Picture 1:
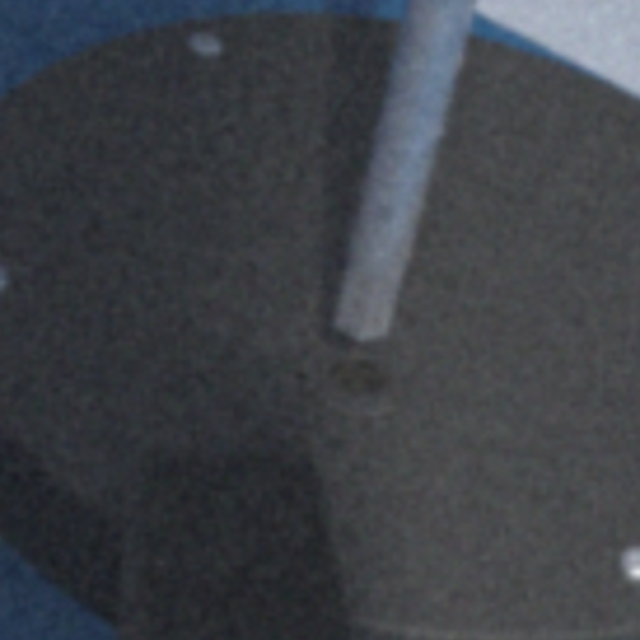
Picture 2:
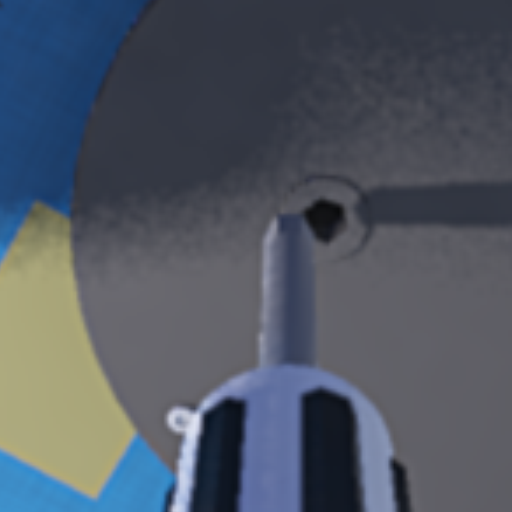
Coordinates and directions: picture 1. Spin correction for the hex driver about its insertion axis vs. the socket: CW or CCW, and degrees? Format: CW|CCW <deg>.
CW 19

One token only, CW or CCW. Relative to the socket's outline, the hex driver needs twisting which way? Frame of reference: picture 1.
CW

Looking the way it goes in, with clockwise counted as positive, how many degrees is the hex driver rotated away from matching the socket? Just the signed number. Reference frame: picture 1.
-19

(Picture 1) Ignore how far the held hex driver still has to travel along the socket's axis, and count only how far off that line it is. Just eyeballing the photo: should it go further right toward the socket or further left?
It should go further right.

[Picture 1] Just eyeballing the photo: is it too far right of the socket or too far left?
It's too far left.

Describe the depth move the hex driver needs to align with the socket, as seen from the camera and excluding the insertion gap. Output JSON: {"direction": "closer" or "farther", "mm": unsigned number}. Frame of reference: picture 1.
{"direction": "farther", "mm": 5.5}
